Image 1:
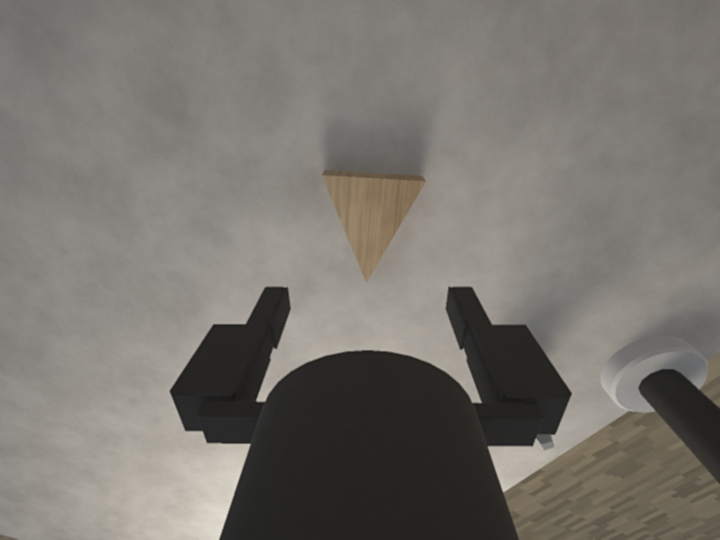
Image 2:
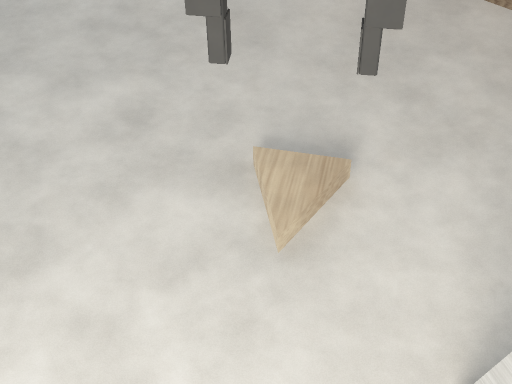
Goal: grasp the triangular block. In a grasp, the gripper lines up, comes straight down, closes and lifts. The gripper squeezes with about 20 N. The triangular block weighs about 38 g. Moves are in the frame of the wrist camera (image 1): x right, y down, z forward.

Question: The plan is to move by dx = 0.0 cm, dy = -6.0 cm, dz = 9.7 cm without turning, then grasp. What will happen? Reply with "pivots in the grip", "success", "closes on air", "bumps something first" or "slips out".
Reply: success
